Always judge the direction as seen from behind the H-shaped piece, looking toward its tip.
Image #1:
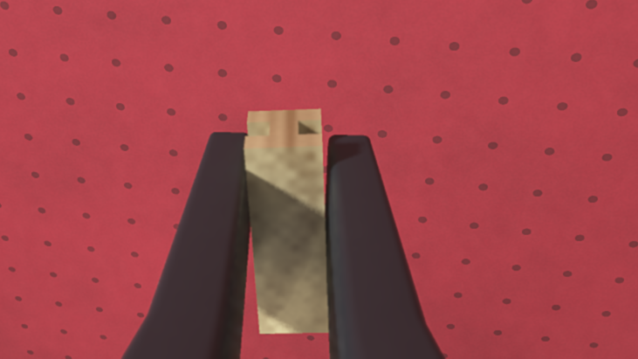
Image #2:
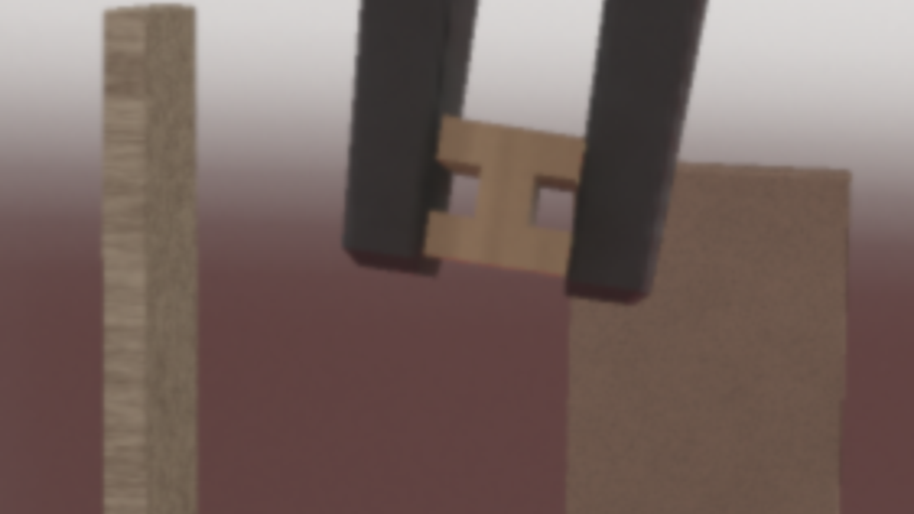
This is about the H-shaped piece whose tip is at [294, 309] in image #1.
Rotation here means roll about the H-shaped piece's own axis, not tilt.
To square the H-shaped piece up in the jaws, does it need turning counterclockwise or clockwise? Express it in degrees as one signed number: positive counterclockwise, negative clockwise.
0
